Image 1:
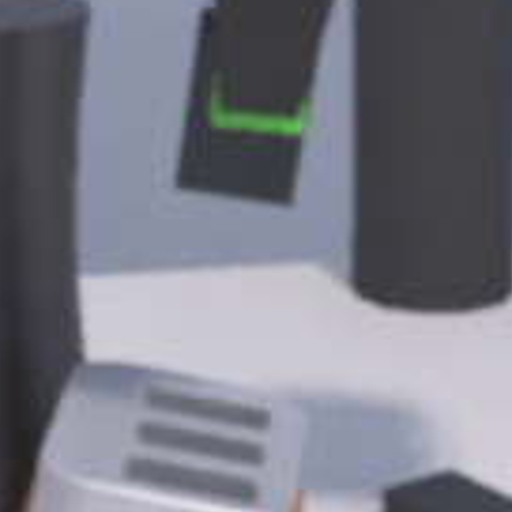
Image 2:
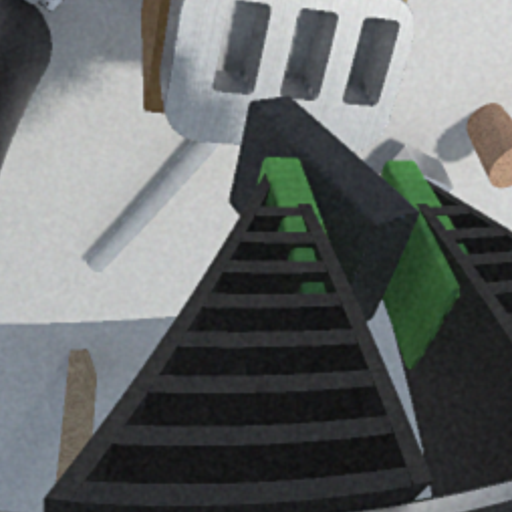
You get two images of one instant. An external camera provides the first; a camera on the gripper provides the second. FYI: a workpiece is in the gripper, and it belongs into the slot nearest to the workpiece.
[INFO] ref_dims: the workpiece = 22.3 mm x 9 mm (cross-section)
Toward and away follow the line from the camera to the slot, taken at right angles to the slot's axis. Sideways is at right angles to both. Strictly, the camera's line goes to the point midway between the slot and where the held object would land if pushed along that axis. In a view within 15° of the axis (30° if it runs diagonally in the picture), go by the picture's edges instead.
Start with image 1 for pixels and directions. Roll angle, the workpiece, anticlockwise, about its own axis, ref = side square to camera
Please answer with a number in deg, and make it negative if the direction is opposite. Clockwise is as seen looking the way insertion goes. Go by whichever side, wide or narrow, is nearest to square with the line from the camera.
1

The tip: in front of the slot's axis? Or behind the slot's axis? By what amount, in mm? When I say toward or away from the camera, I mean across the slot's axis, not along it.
behind, 4 mm

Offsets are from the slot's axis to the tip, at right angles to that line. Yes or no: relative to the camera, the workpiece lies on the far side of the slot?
Yes

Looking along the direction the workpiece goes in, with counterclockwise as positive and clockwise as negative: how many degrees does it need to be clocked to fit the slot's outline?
-3°

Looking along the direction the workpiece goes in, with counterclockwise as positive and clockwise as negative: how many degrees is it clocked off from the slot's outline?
3°

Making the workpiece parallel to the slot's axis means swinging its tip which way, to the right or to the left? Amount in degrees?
left, 1°

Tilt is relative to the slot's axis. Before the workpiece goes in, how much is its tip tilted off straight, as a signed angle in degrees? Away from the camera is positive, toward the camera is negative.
+20°

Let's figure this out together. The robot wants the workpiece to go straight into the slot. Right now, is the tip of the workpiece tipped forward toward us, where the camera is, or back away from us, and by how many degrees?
Back away from us, 20 degrees.

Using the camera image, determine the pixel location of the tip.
[234, 184]

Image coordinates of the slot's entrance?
[207, 409]

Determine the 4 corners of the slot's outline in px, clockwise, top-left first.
[147, 386], [272, 411], [268, 432], [141, 406]

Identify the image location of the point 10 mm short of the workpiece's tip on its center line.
[241, 141]

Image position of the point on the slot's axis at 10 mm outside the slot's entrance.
[216, 360]

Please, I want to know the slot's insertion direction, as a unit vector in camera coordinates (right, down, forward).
[-0.17, 0.96, 0.22]

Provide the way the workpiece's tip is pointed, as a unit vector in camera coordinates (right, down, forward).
[-0.12, 0.84, 0.53]

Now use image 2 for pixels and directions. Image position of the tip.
[259, 151]

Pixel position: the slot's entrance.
[241, 48]

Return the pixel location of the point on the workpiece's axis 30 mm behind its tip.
[355, 255]

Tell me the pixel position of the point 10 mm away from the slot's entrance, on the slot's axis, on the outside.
[249, 65]

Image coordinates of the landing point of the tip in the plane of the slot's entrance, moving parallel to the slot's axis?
[223, 58]

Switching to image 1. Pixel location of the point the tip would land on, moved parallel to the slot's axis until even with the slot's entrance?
[194, 398]
